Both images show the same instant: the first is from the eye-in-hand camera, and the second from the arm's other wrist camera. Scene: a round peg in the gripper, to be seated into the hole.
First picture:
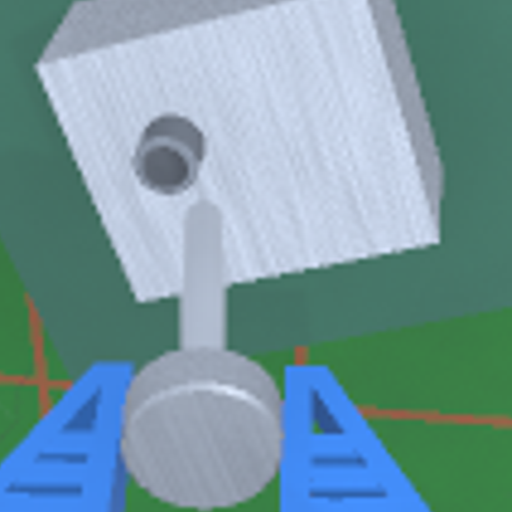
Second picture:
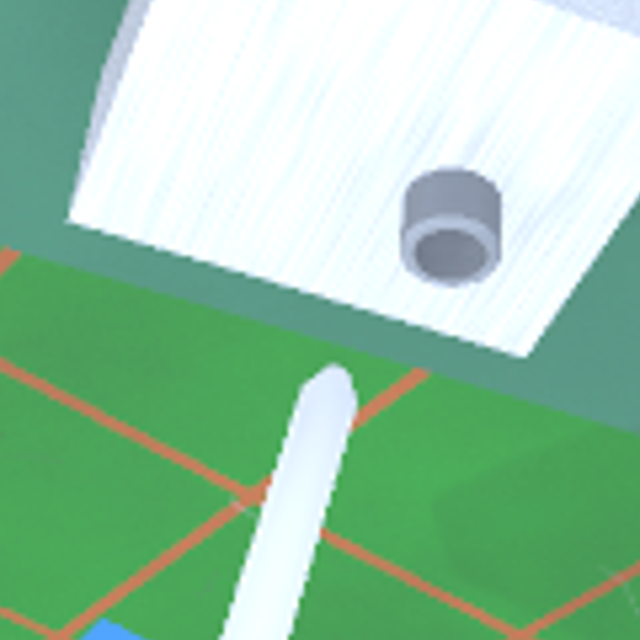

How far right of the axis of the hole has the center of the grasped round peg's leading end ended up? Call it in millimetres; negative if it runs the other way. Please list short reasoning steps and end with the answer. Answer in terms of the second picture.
Tip at (336, 374), hole at (450, 255)
Gap along the axis ≈ 15.8 mm
Pushed straight in, it lands at (348, 237)
Its miss has a component of 103.2 px left
Scale that way ≈ 11.41 px/mm
Offset = 103.2 / 11.41 = 9.0 mm
Answer: -9.0
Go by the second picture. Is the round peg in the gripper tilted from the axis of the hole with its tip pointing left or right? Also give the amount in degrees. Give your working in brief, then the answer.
Tip at (336, 374)
20 mm back along its center line: (278, 560)
If it were straight, that would be at (319, 575)
The difference has a component of 40.9 px left
At about 13.24 px/mm, that's 40.9 / 13.24 = 3.1 mm
Its tail end leans asin(3.1 / 20) = 9° that way, so its tip points right
Answer: right, 9 degrees
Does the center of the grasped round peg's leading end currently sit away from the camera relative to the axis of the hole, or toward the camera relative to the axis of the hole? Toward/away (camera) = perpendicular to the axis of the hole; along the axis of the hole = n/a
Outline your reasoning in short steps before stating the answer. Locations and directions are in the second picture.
The second picture: tip at (336, 374), hole at (450, 255)
The first picture: tip at (203, 207), hole at (165, 167)
Let g be the gap along the axis, d the offset away from the second picture's camera, and s the offset to the right in the second picture
s ≈ -9.0 mm
In the second picture it looks 10.1 mm out along the axis: 0.72 g + 0.7 d + 0.03 s = 10.1
In the first picture it looks 2.9 mm out along the axis: 0.54 g - 0.46 d + 0.7 s = 2.9
Solving: g = 15.8 mm, d = -1.4 mm
Answer: toward
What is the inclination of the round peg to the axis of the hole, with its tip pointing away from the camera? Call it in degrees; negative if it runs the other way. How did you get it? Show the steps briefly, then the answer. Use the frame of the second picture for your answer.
If it were straight, the round peg would be seen about 50° from end-on
It's seen about 47° from end-on
Its tail end leans 50 - 47 = 3° toward the camera, so its tip points away from the camera
Answer: 3
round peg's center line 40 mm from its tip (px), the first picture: (203, 414)
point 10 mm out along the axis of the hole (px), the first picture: (150, 207)
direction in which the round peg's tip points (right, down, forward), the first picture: [-0.08, -0.51, 0.86]
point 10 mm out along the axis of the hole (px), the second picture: (447, 339)
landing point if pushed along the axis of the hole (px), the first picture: (223, 142)
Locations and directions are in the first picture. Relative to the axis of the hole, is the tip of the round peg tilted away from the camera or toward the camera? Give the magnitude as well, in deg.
away, 5 degrees
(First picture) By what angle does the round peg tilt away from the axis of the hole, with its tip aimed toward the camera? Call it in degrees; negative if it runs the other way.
-5
